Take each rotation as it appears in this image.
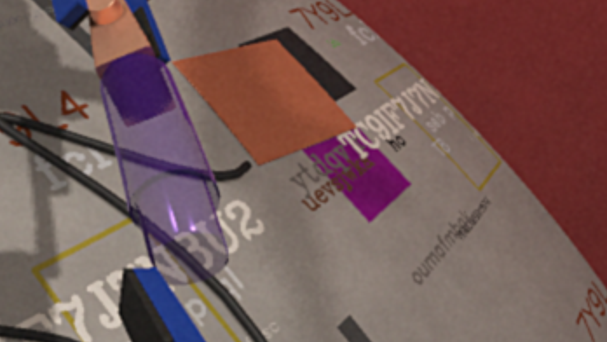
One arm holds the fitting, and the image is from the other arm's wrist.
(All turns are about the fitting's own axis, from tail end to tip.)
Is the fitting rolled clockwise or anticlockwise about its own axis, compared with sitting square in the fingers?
clockwise
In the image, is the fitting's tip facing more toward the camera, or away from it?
toward
